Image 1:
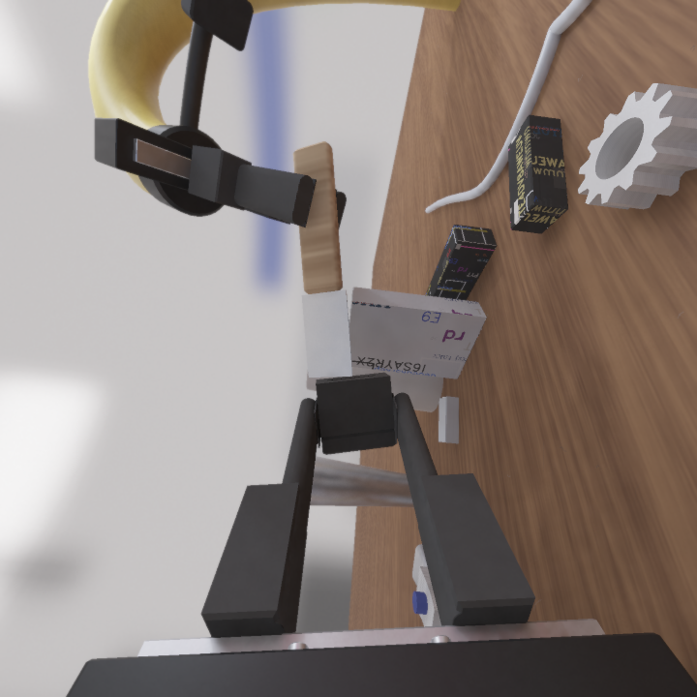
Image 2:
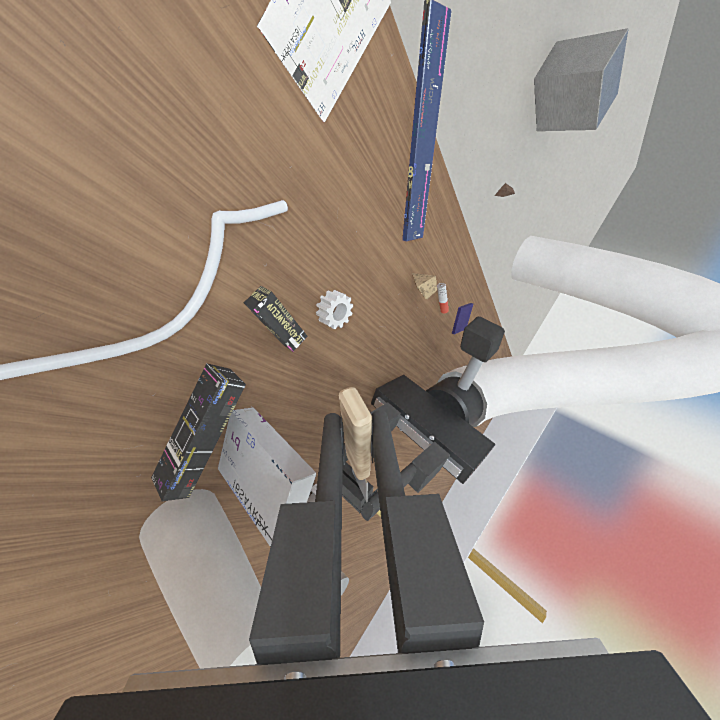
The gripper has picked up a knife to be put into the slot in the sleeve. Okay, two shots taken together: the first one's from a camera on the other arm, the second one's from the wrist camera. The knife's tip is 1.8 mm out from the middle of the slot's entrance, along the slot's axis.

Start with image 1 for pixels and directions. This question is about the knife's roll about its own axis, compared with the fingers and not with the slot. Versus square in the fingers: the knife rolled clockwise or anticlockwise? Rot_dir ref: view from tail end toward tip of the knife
anticlockwise
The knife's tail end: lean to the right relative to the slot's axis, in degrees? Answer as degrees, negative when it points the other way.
+1
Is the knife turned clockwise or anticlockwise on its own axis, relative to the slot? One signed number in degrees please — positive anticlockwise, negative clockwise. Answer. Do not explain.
-23
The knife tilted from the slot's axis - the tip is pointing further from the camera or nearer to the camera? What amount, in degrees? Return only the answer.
nearer, 1°
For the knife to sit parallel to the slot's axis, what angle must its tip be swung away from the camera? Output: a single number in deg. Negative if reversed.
+1
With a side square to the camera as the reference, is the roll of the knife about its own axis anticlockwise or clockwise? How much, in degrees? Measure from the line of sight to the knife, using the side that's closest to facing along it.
clockwise, 22°
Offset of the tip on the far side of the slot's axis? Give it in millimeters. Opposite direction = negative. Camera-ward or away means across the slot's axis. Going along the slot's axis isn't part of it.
-0.4
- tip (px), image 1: (330, 376)
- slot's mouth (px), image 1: (352, 377)
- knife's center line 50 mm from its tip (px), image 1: (323, 287)
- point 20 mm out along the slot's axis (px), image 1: (348, 342)
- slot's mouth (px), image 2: (348, 476)
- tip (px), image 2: (359, 486)
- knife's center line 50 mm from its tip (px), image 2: (358, 462)
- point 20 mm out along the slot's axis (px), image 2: (347, 467)
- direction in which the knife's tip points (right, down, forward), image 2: [0.02, 0.63, 0.78]
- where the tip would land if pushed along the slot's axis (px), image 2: (359, 486)
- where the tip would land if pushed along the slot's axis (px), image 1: (330, 380)
